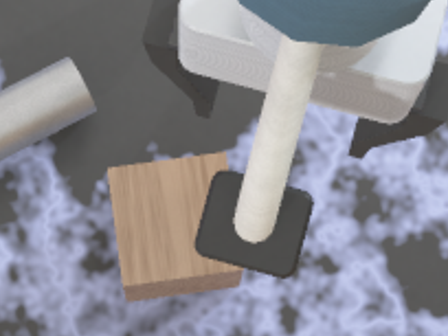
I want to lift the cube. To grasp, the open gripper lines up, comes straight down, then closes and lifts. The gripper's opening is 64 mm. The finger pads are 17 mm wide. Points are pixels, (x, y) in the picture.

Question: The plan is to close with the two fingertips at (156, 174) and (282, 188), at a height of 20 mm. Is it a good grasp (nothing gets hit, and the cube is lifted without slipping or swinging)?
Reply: No.
